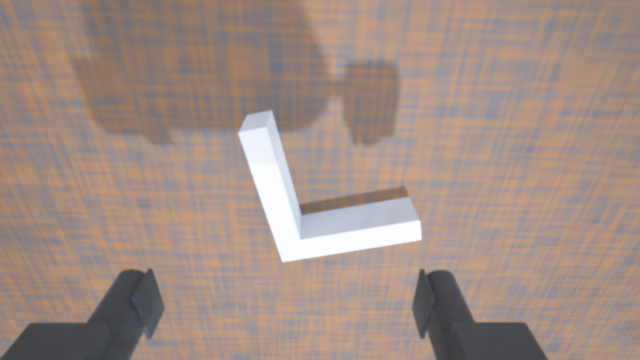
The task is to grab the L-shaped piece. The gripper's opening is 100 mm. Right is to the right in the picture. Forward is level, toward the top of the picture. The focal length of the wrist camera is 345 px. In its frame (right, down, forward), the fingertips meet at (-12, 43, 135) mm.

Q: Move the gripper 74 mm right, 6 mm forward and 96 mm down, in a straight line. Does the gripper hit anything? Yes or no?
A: Yes
